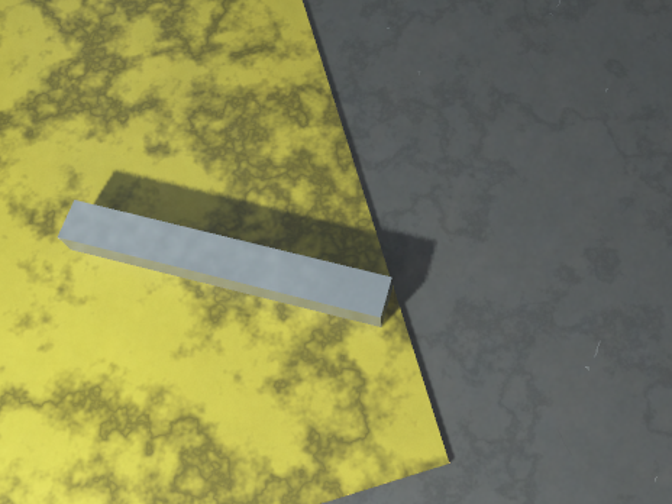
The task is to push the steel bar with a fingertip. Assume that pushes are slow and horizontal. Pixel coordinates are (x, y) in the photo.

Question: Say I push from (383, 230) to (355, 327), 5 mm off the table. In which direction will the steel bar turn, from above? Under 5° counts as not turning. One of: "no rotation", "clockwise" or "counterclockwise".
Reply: clockwise
